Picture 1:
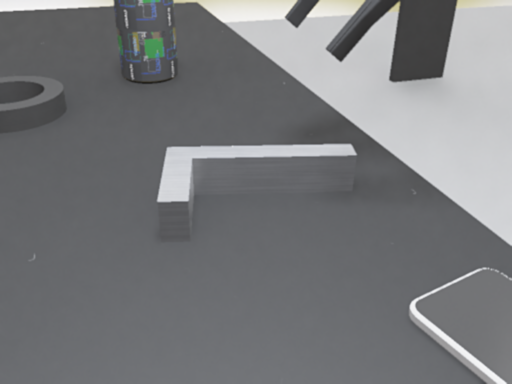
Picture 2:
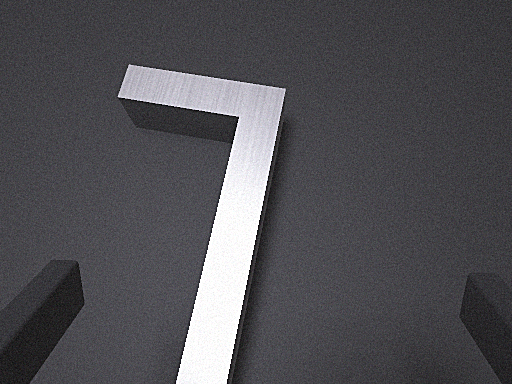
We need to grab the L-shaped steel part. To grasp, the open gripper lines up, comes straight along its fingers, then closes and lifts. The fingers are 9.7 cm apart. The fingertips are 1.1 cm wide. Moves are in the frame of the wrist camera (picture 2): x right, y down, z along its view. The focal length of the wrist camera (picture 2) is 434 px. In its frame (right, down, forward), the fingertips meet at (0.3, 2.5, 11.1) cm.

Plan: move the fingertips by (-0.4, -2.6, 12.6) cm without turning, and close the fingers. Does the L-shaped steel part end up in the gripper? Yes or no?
Yes
